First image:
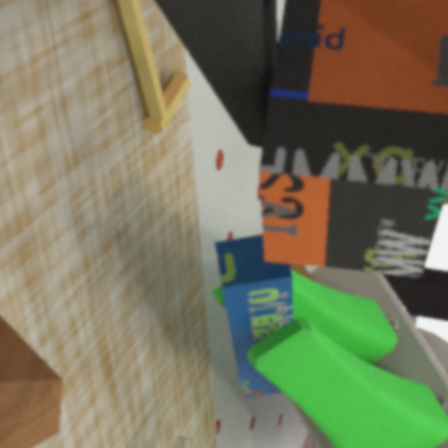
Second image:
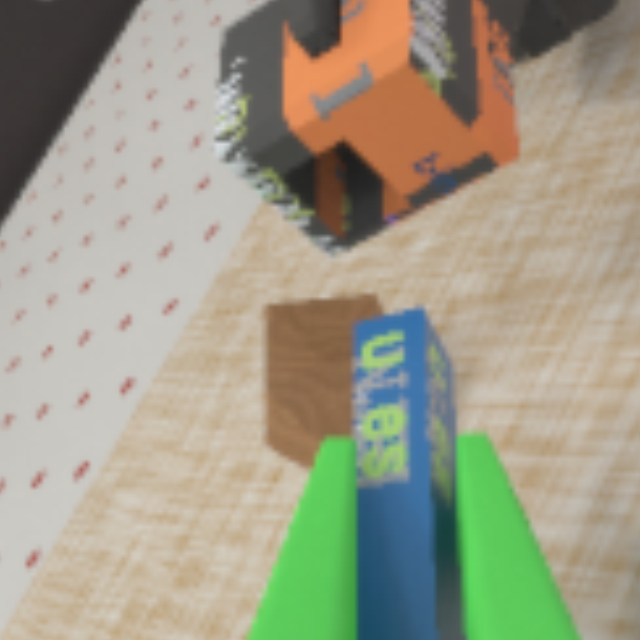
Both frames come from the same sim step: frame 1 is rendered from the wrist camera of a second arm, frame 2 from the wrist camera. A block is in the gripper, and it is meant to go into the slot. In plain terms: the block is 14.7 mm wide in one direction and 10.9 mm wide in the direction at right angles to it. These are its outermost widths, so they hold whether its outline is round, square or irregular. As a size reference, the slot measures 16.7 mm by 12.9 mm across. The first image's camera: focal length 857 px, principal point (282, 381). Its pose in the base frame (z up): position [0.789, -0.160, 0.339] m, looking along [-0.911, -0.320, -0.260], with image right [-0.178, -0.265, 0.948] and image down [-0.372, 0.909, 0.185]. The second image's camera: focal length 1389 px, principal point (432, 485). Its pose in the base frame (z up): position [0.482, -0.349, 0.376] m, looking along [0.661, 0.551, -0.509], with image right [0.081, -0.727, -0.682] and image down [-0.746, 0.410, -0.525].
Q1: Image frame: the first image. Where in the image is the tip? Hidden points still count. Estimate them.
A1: (253, 258)
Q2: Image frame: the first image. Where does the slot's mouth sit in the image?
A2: (337, 215)
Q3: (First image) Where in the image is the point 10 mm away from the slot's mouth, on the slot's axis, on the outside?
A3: (335, 242)
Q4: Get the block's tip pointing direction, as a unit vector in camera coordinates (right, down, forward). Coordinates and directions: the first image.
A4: [-0.02, -0.34, -0.94]
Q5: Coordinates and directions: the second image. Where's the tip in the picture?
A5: (404, 343)
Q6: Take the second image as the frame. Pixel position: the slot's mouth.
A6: (344, 192)
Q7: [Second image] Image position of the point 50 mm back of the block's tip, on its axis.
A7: (413, 633)
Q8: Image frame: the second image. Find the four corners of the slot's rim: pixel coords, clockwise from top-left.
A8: (275, 178), (344, 138), (410, 205), (344, 241)
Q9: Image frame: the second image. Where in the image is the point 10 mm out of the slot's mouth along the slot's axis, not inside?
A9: (344, 240)
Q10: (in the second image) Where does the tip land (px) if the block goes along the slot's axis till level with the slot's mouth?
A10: (401, 257)
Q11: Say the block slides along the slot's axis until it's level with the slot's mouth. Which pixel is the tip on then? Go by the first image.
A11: (248, 213)
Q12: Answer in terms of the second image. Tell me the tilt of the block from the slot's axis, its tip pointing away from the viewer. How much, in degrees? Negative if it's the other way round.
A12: 0
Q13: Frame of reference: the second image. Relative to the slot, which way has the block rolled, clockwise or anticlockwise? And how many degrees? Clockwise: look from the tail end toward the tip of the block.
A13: Clockwise, 17°
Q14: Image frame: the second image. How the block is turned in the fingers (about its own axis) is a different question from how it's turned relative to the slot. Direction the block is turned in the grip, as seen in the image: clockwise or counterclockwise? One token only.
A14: counterclockwise
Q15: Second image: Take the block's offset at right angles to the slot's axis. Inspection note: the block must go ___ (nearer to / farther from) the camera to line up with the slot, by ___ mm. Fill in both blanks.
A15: Nearer to, 14 mm
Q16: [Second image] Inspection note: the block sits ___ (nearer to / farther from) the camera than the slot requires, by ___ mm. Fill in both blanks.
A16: Farther from, 14 mm
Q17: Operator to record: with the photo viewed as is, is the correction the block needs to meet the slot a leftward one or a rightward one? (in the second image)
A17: Leftward
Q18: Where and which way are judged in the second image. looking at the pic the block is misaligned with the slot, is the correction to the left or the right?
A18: to the left
